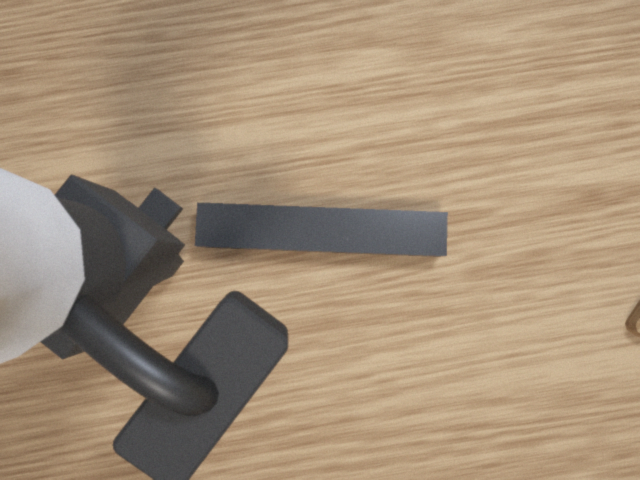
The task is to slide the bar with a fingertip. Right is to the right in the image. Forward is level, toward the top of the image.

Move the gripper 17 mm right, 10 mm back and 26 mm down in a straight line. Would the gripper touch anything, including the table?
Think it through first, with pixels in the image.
Path of the gripper's tip: (176, 266) to (208, 279)
Height above the table: 16 mm to -10 mm
After 21 mm, a finger hits the table at (190, 278).
Answer: Yes
